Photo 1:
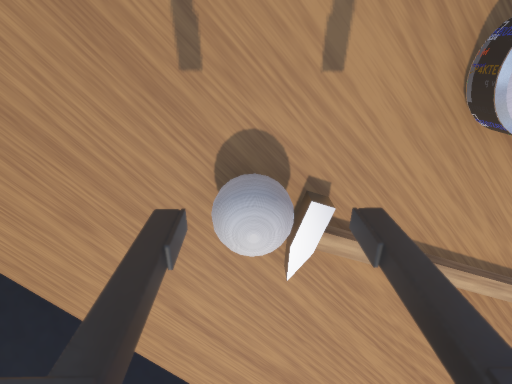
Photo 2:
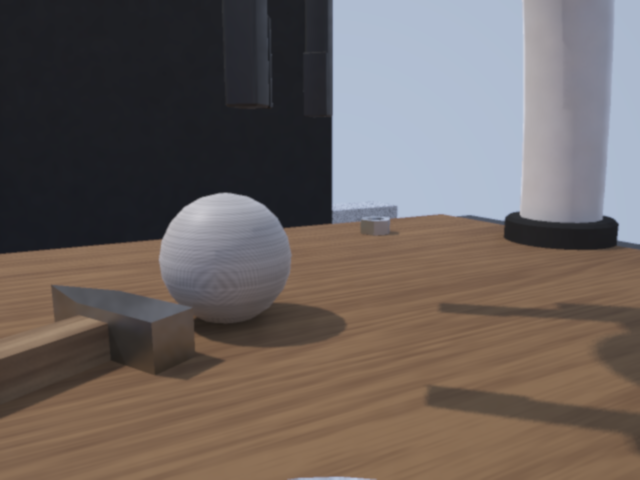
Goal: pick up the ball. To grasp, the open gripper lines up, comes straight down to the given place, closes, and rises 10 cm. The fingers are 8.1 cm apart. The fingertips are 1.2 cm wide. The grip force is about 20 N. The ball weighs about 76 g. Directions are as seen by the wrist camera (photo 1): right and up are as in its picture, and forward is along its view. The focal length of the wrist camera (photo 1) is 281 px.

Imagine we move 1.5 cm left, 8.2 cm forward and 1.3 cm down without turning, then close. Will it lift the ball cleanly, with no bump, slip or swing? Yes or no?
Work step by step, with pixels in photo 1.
Open fingertips: (193, 225) and (297, 224)
Their height above the table: 3.0 cm
Way in: clear.
The fingers overlap it by 3.2 cm from their tips.
Width at the pads: 6.1 cm
Once gripped, the pads press on it about 10° from head-on.
Weight: about 76 g
Center of mass: (252, 214), 1.0 cm horizontally from the middle of where it's gripped
The pads can hold that.
Answer: Yes
